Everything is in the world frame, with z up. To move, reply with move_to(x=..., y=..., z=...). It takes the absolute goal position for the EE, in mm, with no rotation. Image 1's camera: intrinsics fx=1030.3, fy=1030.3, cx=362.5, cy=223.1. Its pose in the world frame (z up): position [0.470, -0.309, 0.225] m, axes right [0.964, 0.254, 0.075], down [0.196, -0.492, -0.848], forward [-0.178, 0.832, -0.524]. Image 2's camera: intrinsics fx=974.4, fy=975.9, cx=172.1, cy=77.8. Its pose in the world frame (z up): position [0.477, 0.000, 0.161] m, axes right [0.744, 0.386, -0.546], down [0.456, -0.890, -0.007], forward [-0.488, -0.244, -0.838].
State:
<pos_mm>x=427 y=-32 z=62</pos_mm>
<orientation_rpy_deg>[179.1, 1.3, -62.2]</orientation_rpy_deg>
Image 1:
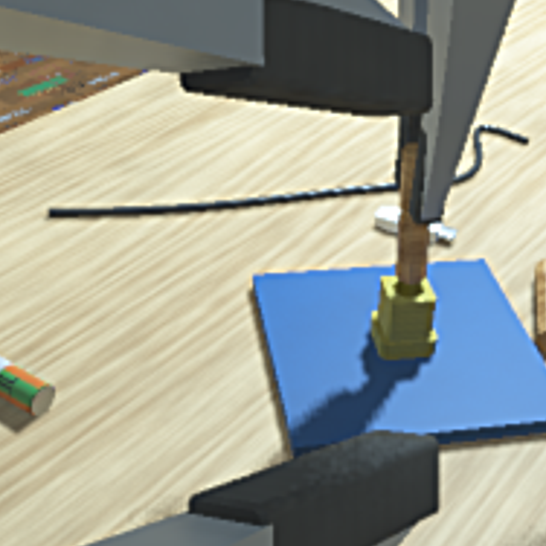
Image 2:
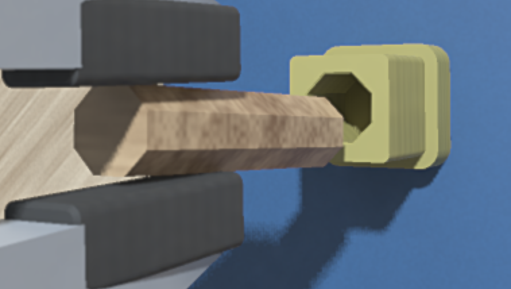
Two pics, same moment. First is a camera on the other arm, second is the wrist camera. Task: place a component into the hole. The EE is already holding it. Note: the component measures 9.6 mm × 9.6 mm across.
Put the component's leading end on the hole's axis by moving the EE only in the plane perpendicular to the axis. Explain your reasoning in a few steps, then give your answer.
Now at x=427 y=-32 z=62
Move by x=-1 y=3 z=0
x: 427 - 1 = 426
y: -32 + 3 = -29
z: 62 + 0 = 62
=> move_to(x=426, y=-29, z=62)

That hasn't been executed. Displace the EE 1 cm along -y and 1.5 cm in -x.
move_to(x=412, y=-42, z=62)
